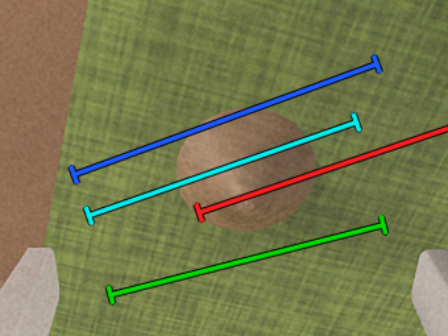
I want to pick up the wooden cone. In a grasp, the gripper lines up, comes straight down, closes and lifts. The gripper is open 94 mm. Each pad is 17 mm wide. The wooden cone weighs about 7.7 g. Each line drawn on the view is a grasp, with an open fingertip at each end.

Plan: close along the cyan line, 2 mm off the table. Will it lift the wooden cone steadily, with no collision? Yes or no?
No
